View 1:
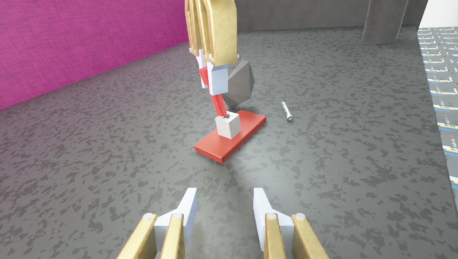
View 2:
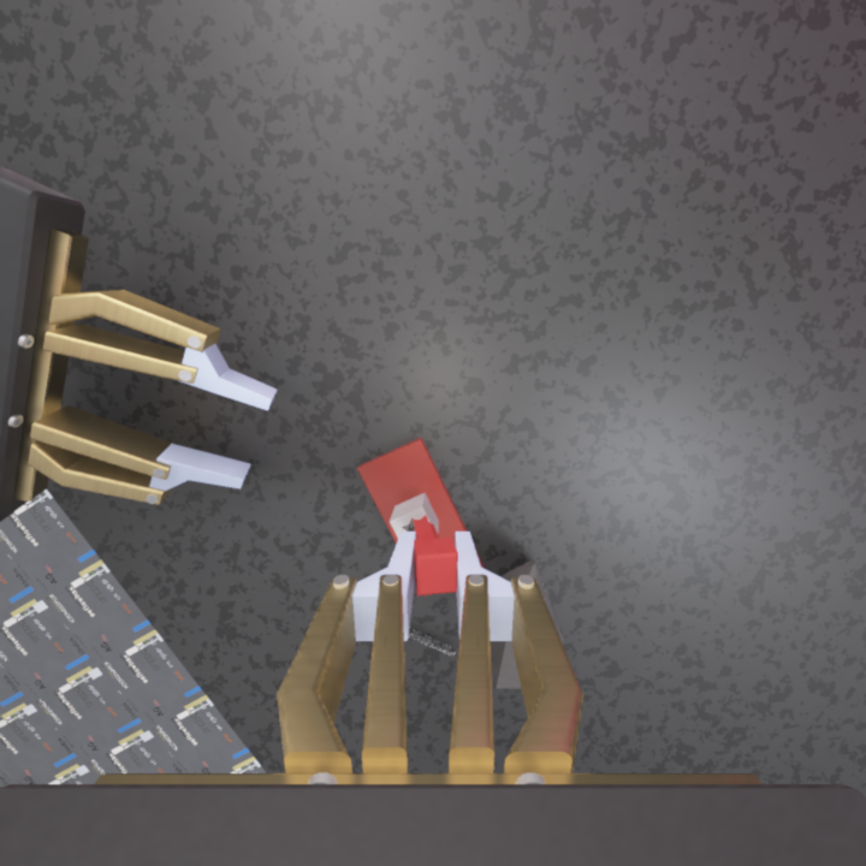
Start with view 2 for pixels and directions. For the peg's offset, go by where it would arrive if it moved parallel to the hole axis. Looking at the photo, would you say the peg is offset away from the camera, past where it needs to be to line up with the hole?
No

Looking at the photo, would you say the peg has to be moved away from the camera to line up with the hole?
Yes

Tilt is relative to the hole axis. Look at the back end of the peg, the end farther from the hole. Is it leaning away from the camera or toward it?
Toward it

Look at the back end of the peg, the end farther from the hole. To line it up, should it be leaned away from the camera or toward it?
Away

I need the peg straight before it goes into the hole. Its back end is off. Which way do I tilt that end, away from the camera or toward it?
Away from the camera.

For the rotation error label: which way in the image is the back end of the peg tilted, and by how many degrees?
Right, 9°

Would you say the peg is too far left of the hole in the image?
No

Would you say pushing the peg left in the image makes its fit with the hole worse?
No

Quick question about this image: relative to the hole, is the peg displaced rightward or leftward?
It's displaced rightward.

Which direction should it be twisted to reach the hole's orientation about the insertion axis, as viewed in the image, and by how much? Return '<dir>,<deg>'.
counterclockwise,25
